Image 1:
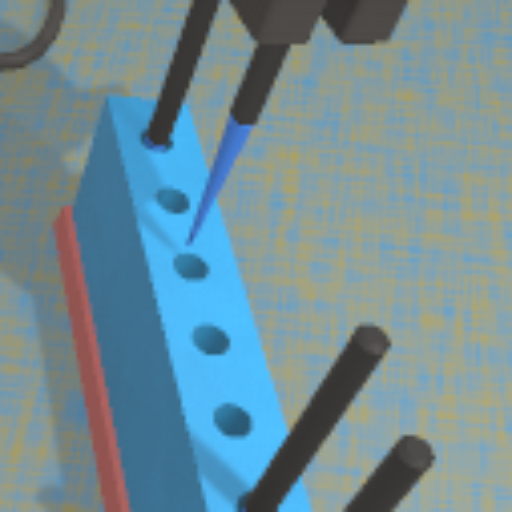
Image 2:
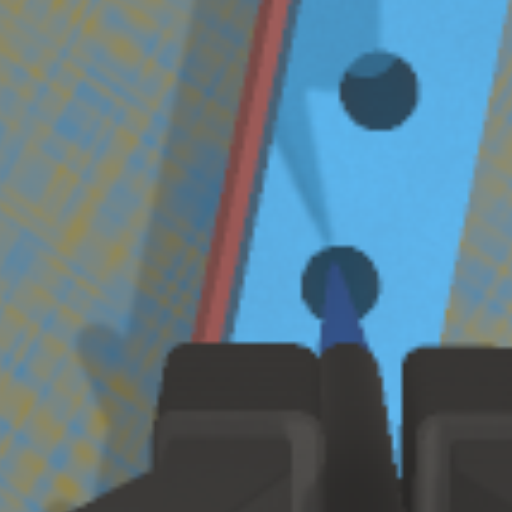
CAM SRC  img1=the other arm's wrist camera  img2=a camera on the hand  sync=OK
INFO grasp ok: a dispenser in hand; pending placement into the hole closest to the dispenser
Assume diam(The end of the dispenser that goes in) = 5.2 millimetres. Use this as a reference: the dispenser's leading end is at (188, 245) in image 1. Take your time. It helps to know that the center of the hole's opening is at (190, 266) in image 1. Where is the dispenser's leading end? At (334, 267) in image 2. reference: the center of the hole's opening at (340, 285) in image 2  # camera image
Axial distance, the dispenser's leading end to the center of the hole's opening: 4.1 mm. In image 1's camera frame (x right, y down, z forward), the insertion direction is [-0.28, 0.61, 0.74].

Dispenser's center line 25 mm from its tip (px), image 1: (224, 159)
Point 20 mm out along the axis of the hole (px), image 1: (219, 201)
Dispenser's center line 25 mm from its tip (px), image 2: (342, 337)
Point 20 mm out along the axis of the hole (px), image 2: (346, 340)
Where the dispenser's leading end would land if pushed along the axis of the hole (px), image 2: (333, 257)
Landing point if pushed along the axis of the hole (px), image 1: (183, 257)
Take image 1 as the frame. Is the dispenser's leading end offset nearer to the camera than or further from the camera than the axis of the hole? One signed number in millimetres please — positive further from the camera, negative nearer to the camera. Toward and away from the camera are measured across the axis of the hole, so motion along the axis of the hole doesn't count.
2
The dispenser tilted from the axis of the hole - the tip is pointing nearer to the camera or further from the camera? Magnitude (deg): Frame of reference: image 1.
0°
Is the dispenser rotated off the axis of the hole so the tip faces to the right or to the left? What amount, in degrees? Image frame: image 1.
0°
